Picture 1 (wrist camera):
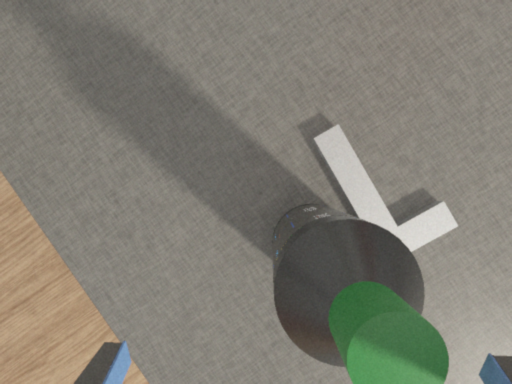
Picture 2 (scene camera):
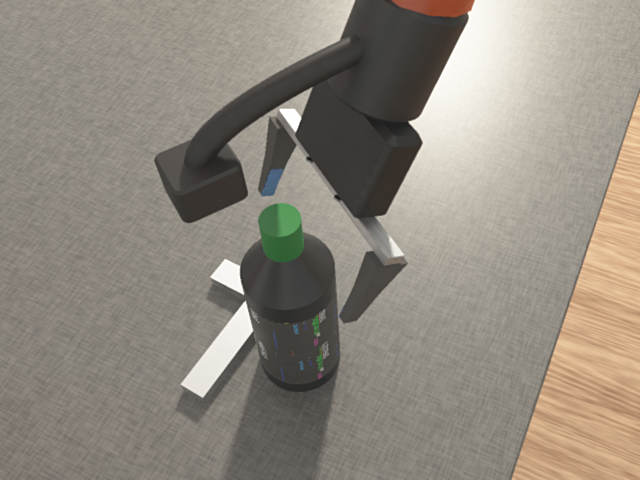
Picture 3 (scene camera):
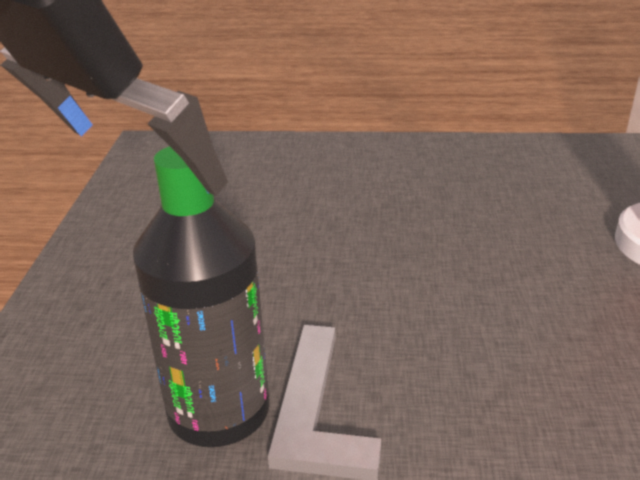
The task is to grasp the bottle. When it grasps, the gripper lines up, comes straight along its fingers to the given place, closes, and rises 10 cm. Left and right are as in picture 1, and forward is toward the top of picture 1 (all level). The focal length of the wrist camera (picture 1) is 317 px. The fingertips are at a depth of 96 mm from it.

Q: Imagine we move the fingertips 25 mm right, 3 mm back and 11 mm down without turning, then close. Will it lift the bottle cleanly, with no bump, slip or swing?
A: Yes

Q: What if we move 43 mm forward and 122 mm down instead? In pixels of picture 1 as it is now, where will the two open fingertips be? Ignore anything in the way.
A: [207, 199] and [363, 201]

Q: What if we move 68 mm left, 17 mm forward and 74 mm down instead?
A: [68, 249] and [261, 253]

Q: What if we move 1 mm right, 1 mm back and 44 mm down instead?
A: [174, 303] and [417, 310]

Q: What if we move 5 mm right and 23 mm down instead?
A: [167, 320] and [454, 329]

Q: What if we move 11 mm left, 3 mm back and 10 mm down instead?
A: [110, 343] and [429, 354]

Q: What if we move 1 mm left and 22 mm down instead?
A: [153, 321] and [440, 329]
